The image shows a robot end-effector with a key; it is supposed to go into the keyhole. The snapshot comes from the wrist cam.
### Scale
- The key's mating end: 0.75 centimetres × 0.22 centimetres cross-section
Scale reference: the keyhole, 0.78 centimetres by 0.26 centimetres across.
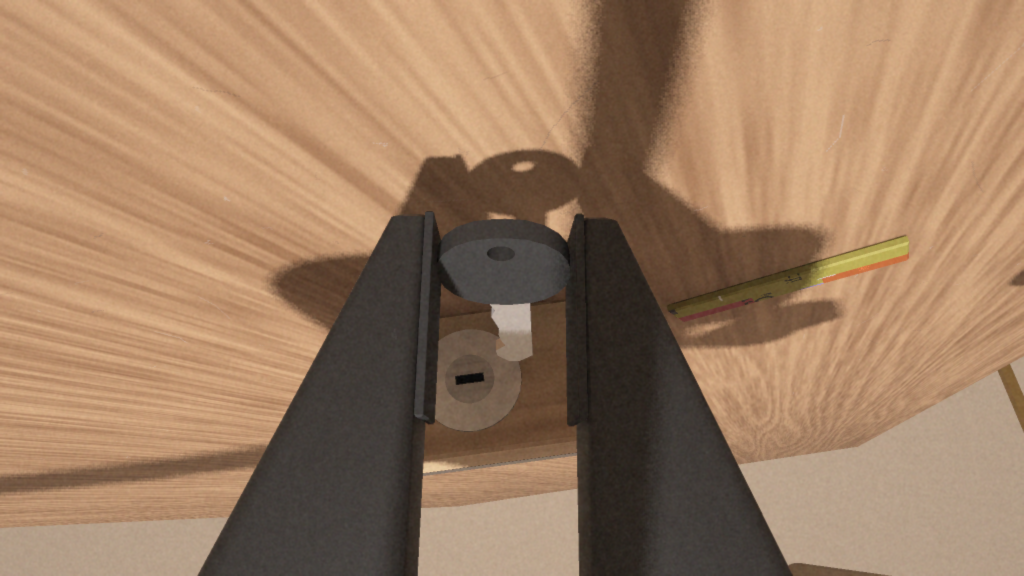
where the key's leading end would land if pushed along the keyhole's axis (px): (520, 394)
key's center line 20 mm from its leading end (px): (509, 313)
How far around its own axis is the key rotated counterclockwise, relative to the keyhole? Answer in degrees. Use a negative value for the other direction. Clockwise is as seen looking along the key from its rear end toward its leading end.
-7
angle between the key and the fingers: 102°
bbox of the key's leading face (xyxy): [508, 350, 519, 360]
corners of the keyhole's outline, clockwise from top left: (454, 375), (483, 372), (484, 381), (455, 385)
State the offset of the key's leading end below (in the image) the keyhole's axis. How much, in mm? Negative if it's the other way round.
5
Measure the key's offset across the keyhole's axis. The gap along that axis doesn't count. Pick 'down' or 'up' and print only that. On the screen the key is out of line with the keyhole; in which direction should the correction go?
up
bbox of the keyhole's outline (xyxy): [454, 372, 484, 385]
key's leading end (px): (514, 355)
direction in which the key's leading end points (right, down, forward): [0.05, 0.46, 0.89]
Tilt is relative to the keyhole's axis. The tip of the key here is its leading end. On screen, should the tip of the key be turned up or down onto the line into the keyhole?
up
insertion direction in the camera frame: [0.05, 0.35, 0.94]
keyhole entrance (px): (469, 378)
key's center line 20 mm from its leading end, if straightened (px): (509, 326)
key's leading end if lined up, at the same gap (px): (448, 335)
